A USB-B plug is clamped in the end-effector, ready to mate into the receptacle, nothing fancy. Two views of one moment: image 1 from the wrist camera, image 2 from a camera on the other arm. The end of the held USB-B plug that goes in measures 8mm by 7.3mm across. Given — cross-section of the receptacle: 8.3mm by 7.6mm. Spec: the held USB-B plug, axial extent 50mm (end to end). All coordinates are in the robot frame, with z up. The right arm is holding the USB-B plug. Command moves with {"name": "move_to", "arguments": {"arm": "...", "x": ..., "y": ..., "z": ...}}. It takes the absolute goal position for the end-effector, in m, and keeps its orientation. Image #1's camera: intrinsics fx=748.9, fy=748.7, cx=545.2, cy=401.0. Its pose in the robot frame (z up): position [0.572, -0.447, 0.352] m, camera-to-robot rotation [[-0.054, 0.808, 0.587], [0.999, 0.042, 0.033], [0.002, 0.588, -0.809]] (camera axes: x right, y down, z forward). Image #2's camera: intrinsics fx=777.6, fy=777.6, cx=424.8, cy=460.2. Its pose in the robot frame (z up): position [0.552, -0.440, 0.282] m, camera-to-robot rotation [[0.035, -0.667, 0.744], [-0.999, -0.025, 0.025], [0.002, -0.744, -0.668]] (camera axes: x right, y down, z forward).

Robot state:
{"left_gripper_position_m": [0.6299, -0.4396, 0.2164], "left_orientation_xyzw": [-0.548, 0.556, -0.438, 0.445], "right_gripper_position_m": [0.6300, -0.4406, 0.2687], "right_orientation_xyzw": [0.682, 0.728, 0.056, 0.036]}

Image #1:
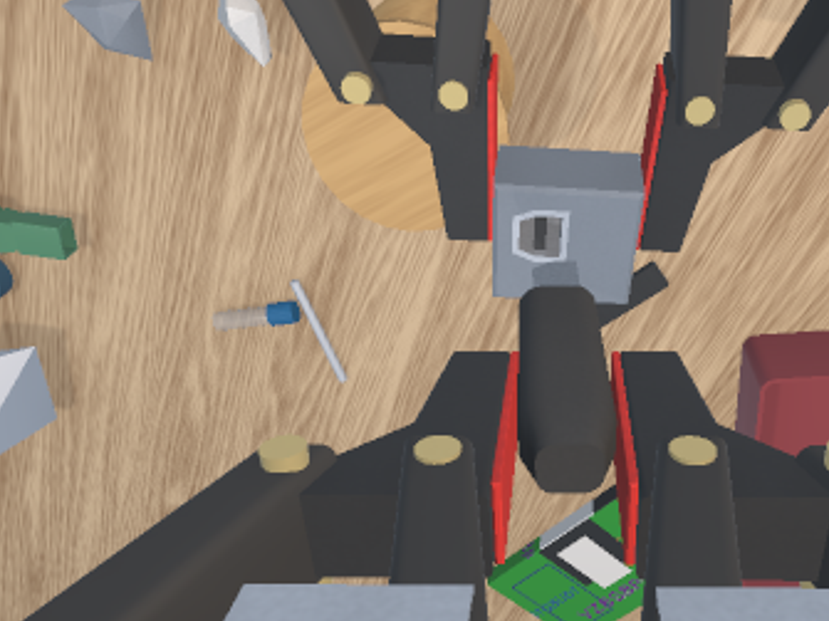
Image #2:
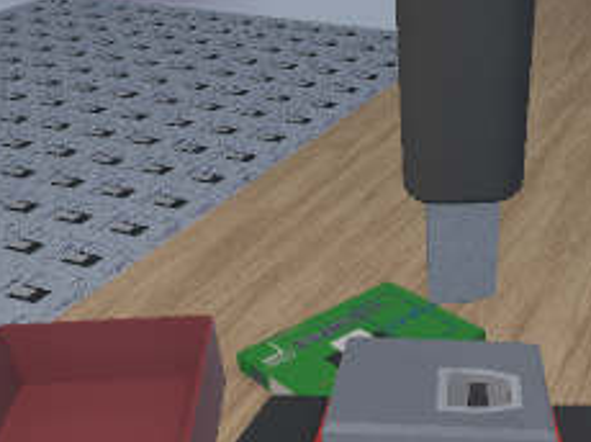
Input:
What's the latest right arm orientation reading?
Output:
[0.682, 0.728, 0.056, 0.036]
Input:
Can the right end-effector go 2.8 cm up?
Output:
{"name": "move_to", "arguments": {"arm": "right", "x": 0.6300, "y": -0.4406, "z": 0.2967}}
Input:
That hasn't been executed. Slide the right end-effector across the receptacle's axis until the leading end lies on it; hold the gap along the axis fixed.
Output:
{"name": "move_to", "arguments": {"arm": "right", "x": 0.6290, "y": -0.4434, "z": 0.2688}}
